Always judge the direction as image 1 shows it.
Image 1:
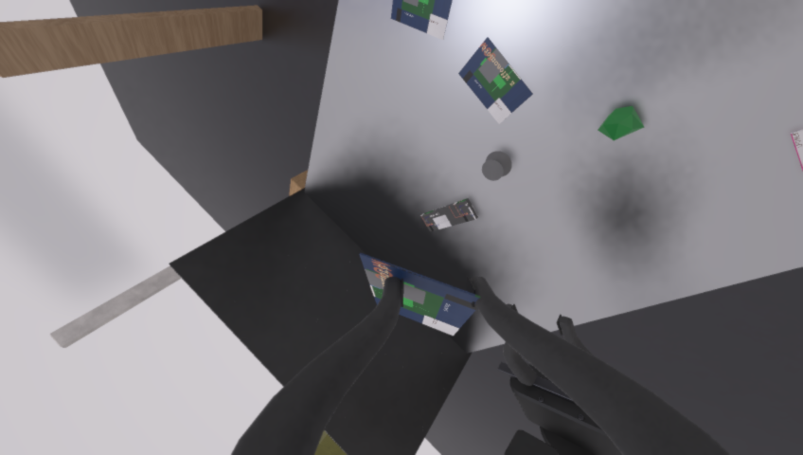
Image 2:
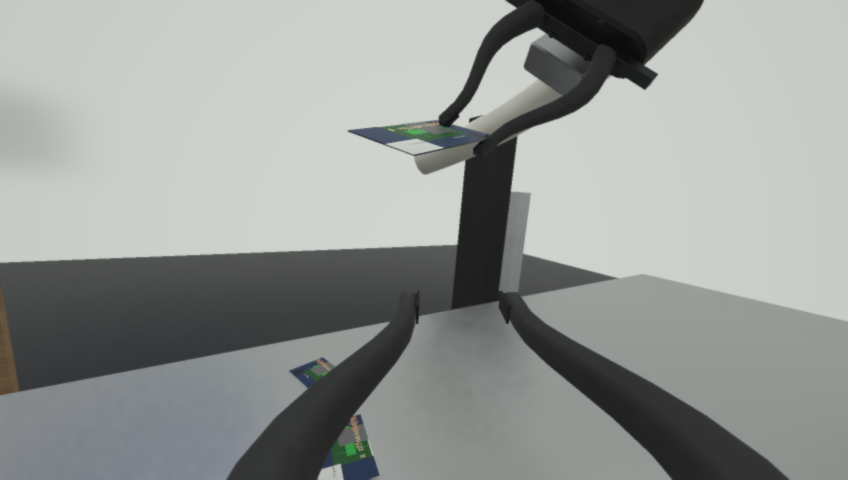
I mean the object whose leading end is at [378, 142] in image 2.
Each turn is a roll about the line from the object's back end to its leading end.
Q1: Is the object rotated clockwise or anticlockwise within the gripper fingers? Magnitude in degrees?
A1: clockwise, 21°
